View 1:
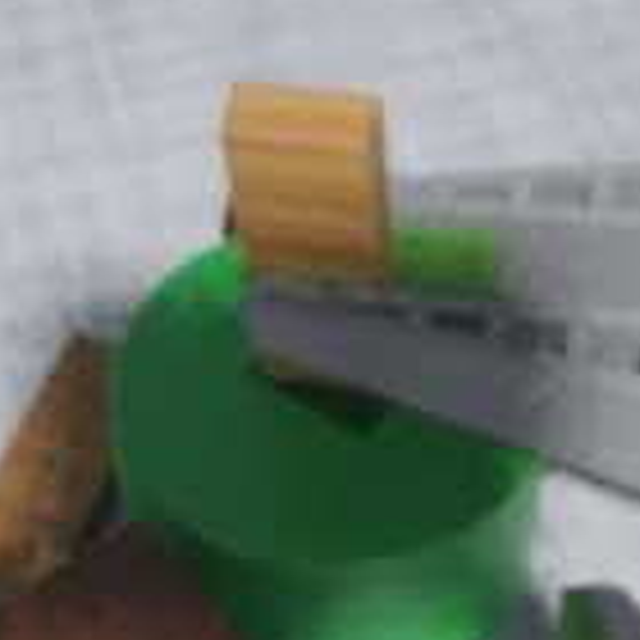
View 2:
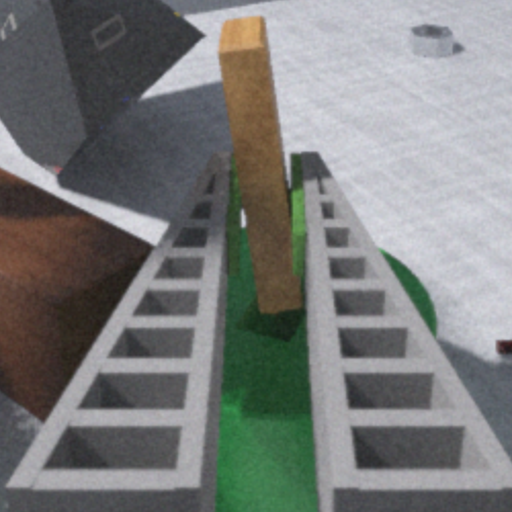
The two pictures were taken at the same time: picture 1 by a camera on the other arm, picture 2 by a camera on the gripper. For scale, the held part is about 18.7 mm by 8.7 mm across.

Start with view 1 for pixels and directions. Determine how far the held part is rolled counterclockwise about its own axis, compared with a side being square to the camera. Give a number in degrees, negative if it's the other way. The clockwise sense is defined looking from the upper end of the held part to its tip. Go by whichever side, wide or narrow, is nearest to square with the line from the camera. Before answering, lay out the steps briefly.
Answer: Across its tip, its midline runs from (277, 353) to (389, 368)
Square to the camera, that would run from (276, 368) to (389, 353)
So it's rolled about 17° clockwise
=> -17
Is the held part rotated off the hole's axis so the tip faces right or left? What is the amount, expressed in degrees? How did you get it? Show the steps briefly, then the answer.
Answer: Tip at (333, 360)
50 mm back along its center line: (305, 154)
If it were straight, that would be at (333, 116)
The difference has a component of 28.1 px left
At about 7.9 px/mm, that's 28.1 / 7.9 = 3.6 mm
Its upper end leans asin(3.6 / 50) = 4° that way, so its tip points right
=> Right, 4°
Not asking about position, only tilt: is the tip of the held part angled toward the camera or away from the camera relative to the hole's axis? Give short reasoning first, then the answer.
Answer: If it were straight, the held part would be seen about 39° from end-on
It's seen about 32° from end-on
Its upper end leans 39 - 32 = 7° toward the camera, so its tip points away from the camera
=> Away
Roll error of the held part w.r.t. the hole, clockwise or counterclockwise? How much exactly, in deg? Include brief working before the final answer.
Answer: Across its tip, its midline runs from (277, 353) to (389, 368)
Matched to the hole, that would run from (285, 336) to (381, 385)
So it's rolled about 22° counterclockwise
=> Counterclockwise, 22°
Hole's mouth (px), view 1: (327, 377)
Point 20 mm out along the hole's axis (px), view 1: (327, 290)
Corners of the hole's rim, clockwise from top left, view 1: (289, 324), (407, 383), (367, 433), (249, 372)
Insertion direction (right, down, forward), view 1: [0.04, 0.59, 0.80]
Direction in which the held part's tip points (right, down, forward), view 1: [0.11, 0.49, 0.87]
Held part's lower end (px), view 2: (281, 288)
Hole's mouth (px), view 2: (282, 303)
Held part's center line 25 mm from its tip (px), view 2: (265, 185)
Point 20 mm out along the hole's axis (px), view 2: (283, 225)
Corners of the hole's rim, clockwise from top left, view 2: (276, 271), (321, 282), (289, 339), (240, 326)
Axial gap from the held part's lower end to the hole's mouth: 4.7 mm
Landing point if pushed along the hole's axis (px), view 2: (281, 306)
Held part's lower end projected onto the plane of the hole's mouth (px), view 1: (333, 380)
